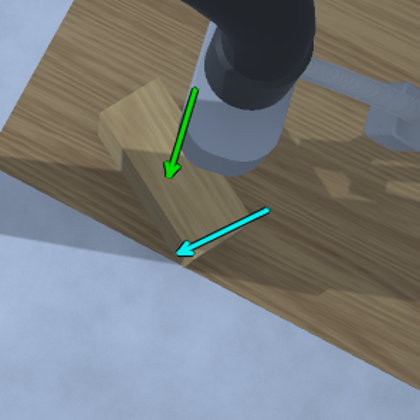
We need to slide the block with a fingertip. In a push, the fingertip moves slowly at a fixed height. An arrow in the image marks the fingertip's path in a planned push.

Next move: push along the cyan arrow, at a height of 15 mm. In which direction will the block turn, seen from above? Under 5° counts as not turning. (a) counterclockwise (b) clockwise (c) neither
b
